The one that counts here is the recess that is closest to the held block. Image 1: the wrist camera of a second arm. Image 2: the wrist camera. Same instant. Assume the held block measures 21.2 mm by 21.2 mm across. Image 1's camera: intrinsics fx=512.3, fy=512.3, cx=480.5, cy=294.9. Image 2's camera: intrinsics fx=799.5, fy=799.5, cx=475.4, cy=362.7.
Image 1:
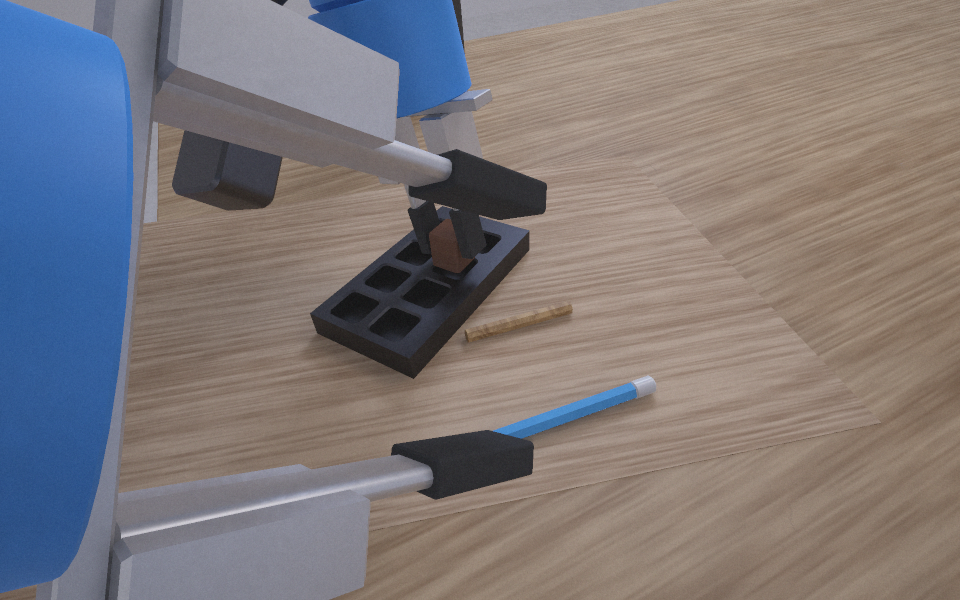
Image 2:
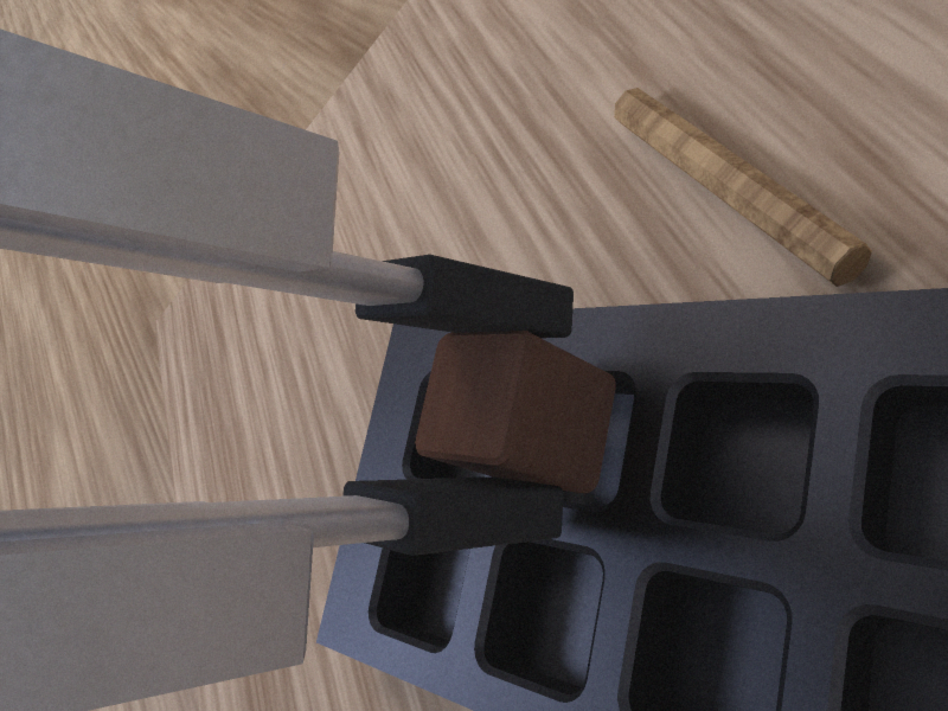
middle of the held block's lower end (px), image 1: (454, 261)
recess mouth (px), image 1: (454, 264)
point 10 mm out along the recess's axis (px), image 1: (452, 252)
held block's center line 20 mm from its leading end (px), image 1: (451, 235)
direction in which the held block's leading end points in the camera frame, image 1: [0.06, 0.76, 0.65]
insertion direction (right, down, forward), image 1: [0.06, 0.76, 0.65]
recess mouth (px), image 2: (569, 437)
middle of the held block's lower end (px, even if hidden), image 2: (560, 430)
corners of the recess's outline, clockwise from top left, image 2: (533, 375), (633, 377), (610, 507), (510, 491)
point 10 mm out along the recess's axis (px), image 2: (535, 423)
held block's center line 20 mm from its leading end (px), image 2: (487, 401)
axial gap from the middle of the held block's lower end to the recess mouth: 3 mm
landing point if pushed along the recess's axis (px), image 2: (571, 434)
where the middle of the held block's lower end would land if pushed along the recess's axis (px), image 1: (454, 265)
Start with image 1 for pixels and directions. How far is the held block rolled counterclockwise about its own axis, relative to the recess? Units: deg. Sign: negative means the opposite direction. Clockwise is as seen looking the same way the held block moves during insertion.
0
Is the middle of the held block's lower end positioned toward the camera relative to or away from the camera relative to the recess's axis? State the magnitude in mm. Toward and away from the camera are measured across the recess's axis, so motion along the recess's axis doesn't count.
toward, 1 mm
